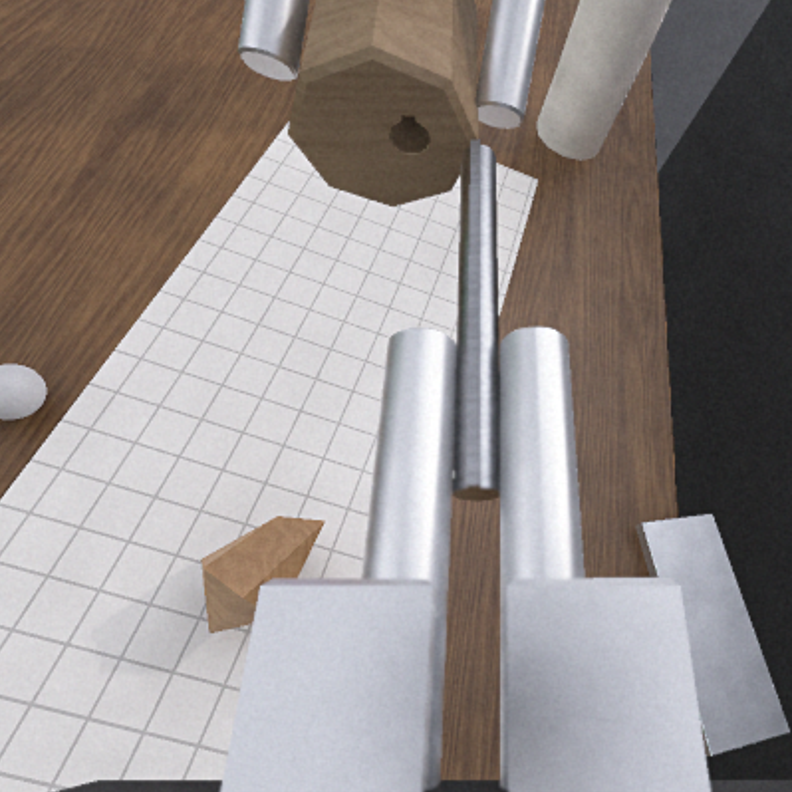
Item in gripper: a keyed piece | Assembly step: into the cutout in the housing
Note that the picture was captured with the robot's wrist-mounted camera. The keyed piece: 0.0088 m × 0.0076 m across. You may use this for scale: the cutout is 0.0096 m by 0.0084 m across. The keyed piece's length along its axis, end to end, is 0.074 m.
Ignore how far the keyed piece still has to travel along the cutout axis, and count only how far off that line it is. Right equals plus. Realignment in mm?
-14.9 mm
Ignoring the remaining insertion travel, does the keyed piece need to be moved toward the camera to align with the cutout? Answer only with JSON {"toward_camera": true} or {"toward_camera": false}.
{"toward_camera": true}
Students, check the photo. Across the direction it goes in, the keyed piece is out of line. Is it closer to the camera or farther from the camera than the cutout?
Farther
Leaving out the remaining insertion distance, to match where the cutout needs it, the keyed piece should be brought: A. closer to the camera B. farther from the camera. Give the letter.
A
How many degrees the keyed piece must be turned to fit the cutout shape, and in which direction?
11° clockwise
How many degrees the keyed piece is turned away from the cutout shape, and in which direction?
11° counterclockwise
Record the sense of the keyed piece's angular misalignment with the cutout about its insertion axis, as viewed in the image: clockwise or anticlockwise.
anticlockwise
